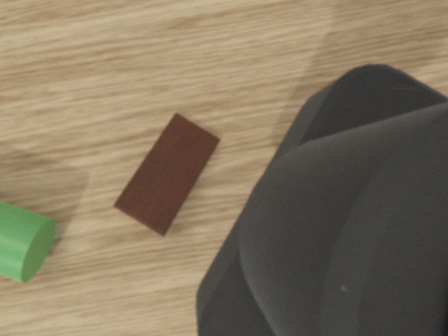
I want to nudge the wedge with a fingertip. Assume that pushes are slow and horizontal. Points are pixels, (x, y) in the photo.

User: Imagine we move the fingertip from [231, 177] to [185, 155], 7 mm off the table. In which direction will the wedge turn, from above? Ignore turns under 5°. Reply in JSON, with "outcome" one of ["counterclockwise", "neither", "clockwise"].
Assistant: {"outcome": "counterclockwise"}
